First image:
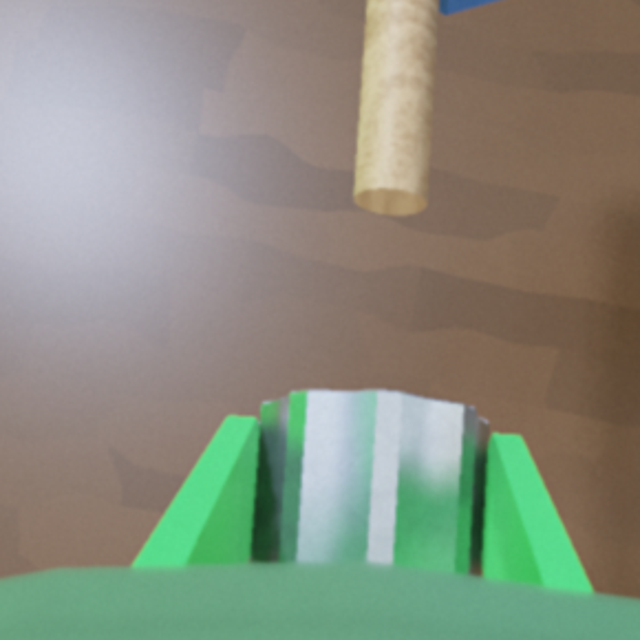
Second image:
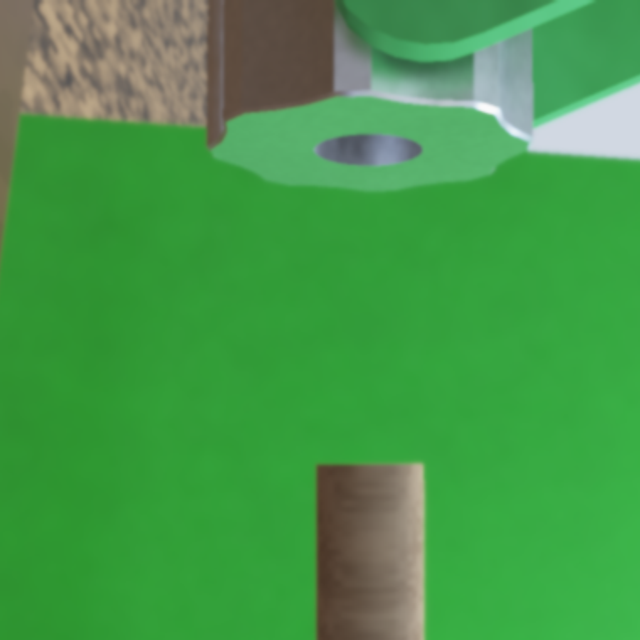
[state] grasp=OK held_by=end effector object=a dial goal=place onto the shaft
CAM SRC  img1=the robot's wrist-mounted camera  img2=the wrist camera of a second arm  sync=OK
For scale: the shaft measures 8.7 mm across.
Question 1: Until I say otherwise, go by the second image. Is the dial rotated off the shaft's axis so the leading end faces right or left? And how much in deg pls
0°
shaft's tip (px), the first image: (390, 201)
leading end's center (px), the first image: (376, 413)
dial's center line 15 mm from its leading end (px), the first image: (368, 541)
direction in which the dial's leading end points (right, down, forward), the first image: [0.05, -0.99, 0.13]
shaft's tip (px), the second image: (369, 464)
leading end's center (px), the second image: (368, 150)
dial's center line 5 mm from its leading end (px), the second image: (368, 91)
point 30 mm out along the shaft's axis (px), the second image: (369, 100)
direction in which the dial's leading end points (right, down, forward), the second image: [0.00, 1.00, -0.05]
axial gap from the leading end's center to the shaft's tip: 26 mm
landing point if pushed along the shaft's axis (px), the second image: (368, 464)
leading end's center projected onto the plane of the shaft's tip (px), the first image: (390, 202)
